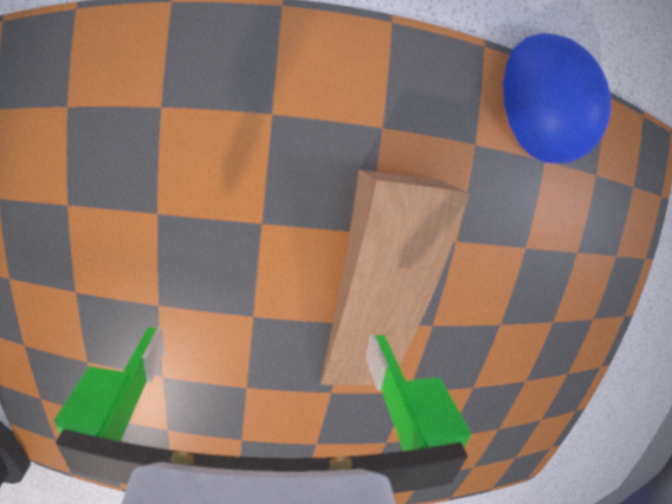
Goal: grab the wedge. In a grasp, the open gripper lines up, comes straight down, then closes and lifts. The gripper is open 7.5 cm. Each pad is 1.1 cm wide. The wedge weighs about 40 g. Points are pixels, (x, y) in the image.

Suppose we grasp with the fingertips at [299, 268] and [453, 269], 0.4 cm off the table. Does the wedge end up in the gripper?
Yes
